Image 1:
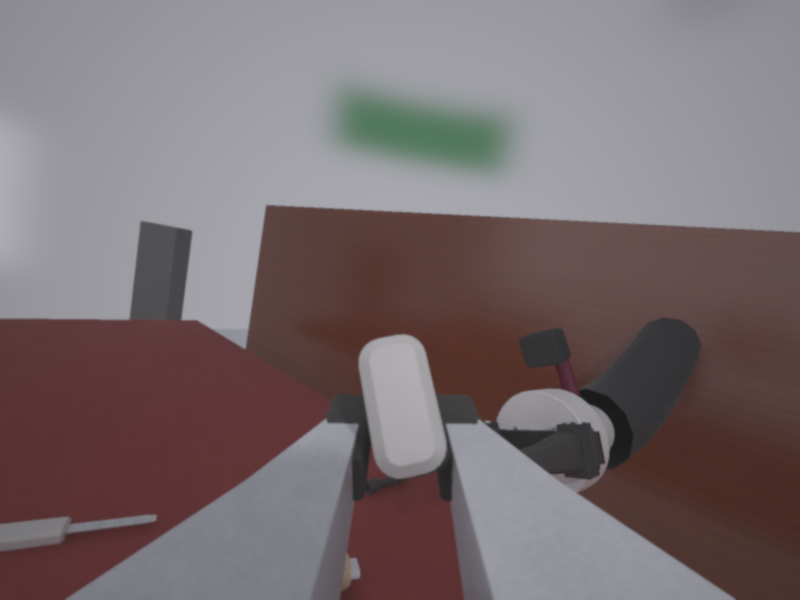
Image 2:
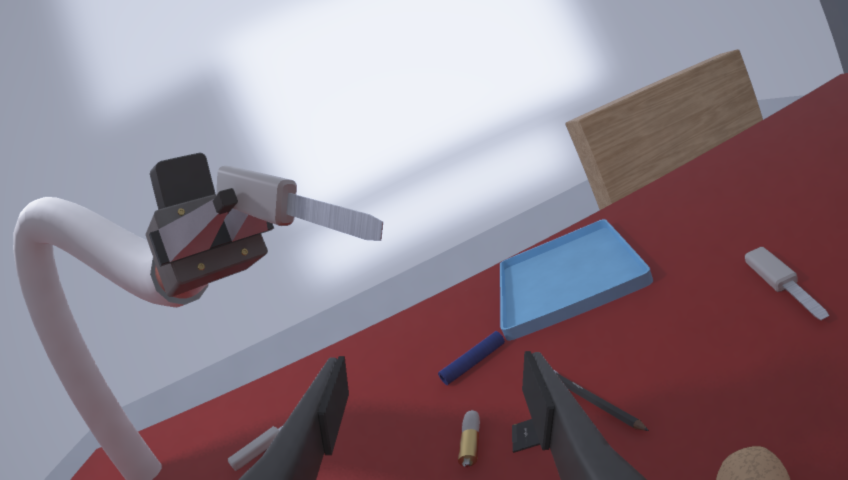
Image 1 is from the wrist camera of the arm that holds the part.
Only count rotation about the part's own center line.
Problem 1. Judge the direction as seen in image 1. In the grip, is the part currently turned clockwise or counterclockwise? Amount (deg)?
Counterclockwise, 12 degrees
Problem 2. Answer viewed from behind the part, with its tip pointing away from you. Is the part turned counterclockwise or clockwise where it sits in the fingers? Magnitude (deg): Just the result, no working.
Counterclockwise, 12 degrees
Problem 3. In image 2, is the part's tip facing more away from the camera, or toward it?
Toward
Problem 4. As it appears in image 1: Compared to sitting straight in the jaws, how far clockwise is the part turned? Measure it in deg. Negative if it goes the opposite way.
-12
